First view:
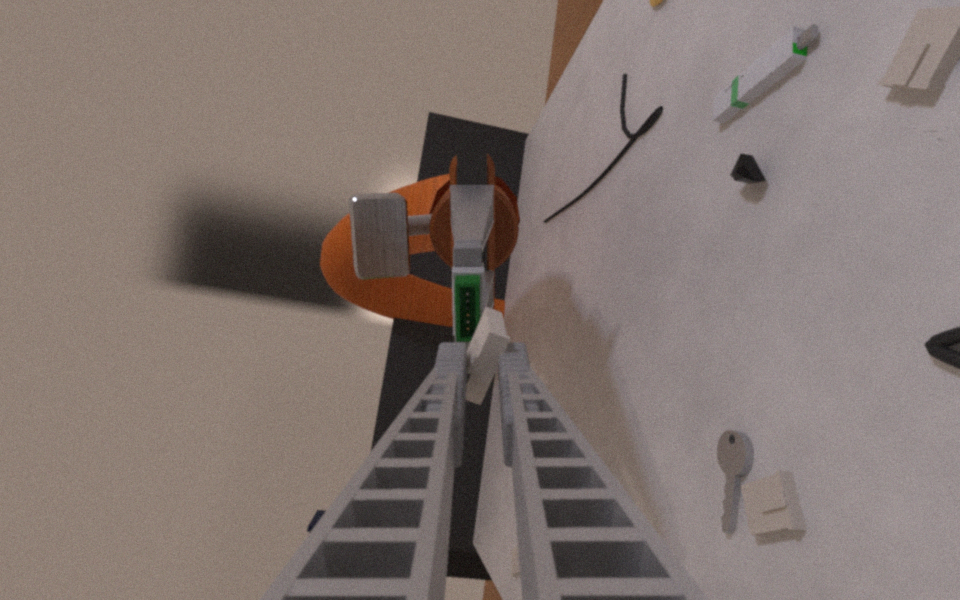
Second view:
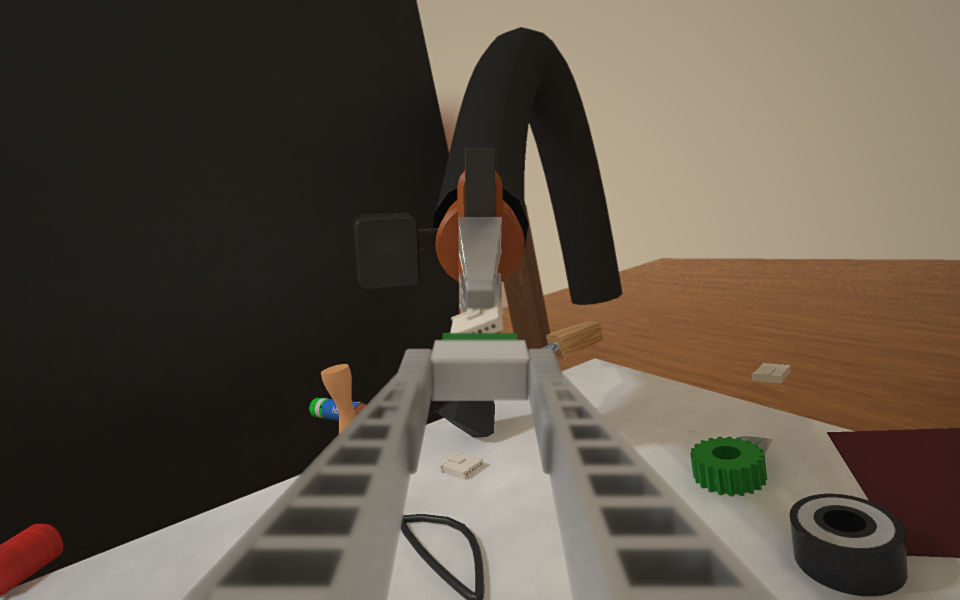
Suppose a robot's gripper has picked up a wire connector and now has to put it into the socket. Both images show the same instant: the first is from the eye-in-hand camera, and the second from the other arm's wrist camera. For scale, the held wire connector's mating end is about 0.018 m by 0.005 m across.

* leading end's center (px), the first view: [482, 336]
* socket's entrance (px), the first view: [467, 313]
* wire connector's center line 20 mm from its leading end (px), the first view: [484, 365]
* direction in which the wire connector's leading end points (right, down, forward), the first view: [-0.03, -0.30, 0.95]
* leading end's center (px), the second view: [476, 332]
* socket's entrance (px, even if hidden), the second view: [480, 346]
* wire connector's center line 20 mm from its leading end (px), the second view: [477, 316]
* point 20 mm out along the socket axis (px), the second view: [480, 324]
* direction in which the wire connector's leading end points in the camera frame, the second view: [-0.01, 0.25, -0.97]
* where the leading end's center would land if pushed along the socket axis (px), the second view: [476, 361]
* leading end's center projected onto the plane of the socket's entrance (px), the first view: [482, 309]
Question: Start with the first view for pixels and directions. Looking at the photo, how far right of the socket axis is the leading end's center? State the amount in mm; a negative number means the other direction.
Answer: 4.9
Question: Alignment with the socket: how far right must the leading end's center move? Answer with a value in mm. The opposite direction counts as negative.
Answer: -4.9
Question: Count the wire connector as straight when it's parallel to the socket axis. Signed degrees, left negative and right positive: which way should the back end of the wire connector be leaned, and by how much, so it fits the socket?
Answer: -2°
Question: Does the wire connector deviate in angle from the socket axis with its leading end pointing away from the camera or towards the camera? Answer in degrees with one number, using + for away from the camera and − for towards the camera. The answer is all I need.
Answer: 0
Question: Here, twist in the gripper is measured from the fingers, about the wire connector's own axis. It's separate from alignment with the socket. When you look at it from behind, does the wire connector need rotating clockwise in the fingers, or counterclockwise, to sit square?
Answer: counterclockwise
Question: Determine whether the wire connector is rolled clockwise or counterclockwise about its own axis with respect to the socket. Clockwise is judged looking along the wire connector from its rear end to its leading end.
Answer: clockwise
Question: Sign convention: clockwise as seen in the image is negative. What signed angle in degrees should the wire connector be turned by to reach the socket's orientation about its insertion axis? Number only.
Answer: 22
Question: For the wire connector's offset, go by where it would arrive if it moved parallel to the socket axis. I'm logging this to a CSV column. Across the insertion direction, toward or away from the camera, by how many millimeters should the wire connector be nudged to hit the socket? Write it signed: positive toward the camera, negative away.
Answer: -1.4
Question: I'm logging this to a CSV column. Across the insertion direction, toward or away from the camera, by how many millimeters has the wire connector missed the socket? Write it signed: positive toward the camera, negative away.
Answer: 1.4
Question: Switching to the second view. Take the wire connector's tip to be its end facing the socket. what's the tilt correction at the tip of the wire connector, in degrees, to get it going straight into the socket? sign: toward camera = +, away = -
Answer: -2°
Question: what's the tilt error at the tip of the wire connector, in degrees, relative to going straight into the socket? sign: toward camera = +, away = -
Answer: +2°
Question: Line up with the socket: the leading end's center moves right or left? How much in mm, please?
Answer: right, 1.1 mm
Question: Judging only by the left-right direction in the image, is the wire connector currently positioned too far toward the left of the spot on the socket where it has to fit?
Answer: Yes
